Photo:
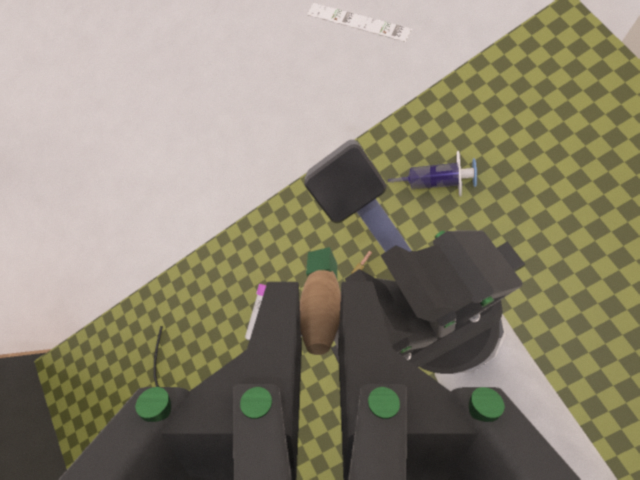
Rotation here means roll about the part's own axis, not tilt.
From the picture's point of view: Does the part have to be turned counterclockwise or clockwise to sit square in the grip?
clockwise
